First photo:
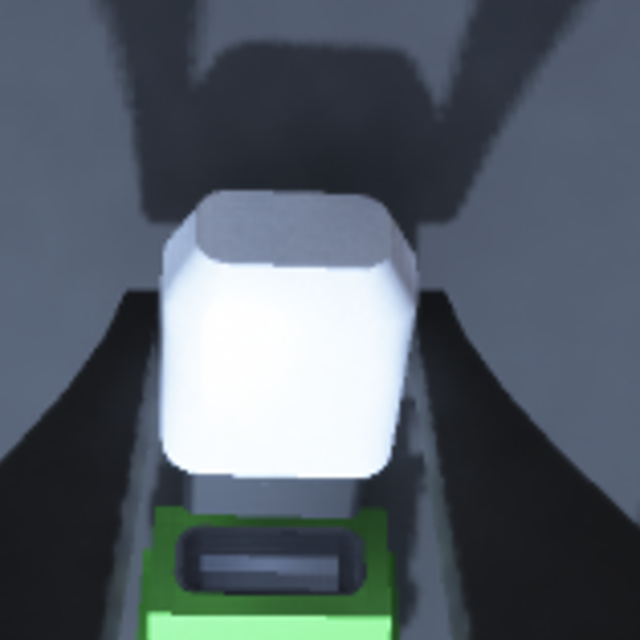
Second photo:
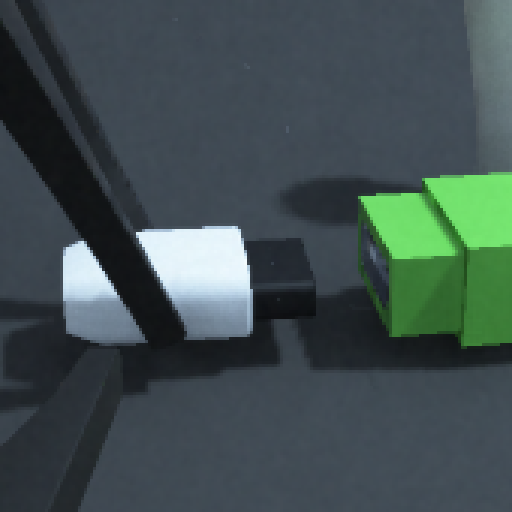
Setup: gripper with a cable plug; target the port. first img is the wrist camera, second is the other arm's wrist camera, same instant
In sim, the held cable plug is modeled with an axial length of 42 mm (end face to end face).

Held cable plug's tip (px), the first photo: (271, 490)
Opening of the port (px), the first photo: (270, 560)
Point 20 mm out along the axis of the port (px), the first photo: (273, 457)
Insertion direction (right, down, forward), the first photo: [-0.02, 0.69, 0.72]
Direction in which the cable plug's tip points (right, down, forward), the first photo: [-0.06, 0.69, 0.72]
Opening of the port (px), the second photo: (374, 264)
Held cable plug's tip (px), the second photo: (308, 276)
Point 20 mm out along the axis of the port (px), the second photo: (262, 272)
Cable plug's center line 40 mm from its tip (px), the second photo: (75, 289)
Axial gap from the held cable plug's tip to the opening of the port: 11.8 mm
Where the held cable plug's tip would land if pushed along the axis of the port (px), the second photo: (374, 271)
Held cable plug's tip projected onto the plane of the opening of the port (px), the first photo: (269, 549)
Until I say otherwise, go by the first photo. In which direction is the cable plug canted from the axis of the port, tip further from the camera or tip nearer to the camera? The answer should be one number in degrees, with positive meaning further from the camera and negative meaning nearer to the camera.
0.1
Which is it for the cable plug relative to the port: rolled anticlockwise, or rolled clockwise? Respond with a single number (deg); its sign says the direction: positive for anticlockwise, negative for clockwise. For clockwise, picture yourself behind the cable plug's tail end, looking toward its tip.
0.0
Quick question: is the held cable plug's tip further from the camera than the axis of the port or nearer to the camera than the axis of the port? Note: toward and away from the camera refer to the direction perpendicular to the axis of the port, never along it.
Further
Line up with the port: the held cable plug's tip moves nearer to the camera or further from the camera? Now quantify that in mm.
Nearer, 1.4 mm
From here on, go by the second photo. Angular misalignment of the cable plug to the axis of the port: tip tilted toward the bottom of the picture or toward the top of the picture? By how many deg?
Down, 0.9°
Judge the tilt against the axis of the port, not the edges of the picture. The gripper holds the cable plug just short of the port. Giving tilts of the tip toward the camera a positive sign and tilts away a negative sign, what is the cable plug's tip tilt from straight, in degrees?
+1.5°
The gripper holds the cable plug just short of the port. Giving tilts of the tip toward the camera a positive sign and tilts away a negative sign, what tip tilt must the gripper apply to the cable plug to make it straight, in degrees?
-1.5°
